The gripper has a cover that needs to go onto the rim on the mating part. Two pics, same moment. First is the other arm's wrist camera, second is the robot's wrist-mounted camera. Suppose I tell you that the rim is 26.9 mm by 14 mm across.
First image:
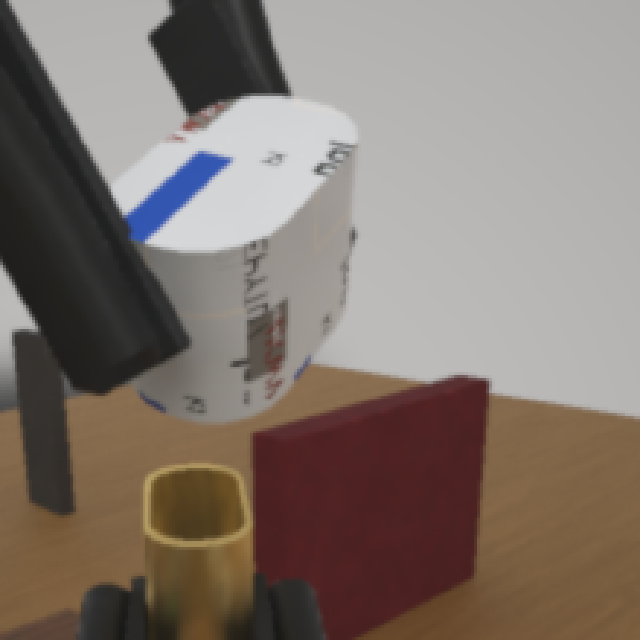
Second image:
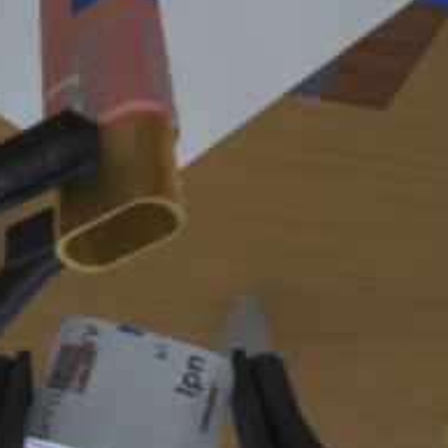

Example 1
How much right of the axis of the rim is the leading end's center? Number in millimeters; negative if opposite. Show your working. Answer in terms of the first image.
Leading end at [240, 336], rim at [195, 501]
Gap along the axis ≈ 22.3 mm
Pushed straight on, it lands at [241, 500]
Its miss has a component of 45.7 px right
Scale that way ≈ 7.43 px/mm
Offset = 45.7 / 7.43 = 6.2 mm
So: 6.2
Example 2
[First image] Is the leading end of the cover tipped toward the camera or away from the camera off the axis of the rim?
away
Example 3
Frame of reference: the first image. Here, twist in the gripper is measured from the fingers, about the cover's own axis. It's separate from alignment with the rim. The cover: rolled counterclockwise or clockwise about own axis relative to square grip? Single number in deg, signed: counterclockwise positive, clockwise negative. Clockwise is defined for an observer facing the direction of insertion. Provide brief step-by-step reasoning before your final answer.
Across its leading end, its midline runs from [173, 315] to [313, 359]
Square in the fingers, that would run from [174, 314] to [312, 360]
So it's rolled about 1° counterclockwise
So: 1
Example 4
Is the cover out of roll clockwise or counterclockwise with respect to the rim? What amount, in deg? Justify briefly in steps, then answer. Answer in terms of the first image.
Across its leading end, its midline runs from [173, 315] to [313, 359]
Matched to the rim, that would run from [161, 343] to [320, 329]
So it's rolled about 34° clockwise
So: 34° clockwise
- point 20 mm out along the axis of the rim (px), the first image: [191, 355]
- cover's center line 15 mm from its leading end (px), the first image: [236, 228]
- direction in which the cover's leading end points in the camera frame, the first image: [0.07, 0.65, 0.75]
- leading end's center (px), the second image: [148, 349]
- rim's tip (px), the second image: [120, 236]
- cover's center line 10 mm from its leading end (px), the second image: [132, 400]
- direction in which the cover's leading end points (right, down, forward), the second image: [0.28, -0.89, 0.36]
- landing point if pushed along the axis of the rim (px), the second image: [137, 251]
